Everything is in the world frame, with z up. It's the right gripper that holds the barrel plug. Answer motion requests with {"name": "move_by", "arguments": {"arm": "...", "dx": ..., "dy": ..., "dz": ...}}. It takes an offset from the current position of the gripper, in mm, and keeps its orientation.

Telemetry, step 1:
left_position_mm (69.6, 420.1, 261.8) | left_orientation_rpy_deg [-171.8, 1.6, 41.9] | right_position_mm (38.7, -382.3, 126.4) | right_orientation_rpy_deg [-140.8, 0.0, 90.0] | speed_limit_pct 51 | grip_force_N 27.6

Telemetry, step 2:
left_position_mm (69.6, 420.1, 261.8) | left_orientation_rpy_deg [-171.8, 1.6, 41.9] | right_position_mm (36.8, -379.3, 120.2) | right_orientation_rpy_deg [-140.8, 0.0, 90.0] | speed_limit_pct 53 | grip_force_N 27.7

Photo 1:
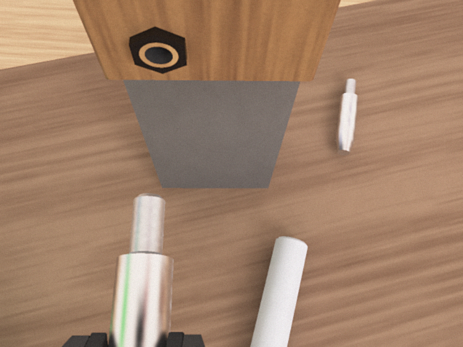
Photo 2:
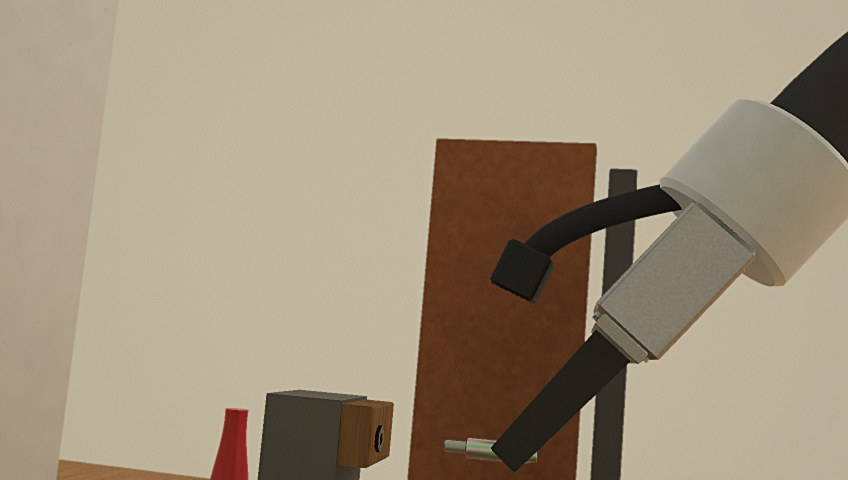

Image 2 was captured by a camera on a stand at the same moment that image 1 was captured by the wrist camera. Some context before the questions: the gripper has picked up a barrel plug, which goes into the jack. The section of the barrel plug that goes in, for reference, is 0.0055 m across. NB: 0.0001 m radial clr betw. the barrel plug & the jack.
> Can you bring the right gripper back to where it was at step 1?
{"name": "move_by", "arguments": {"arm": "right", "dx": 1.9, "dy": -3.0, "dz": 6.2}}
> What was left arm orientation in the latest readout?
[-171.8, 1.6, 41.9]
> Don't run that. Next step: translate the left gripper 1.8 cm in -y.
{"name": "move_by", "arguments": {"arm": "left", "dx": 0.0, "dy": -18.0, "dz": 0.0}}
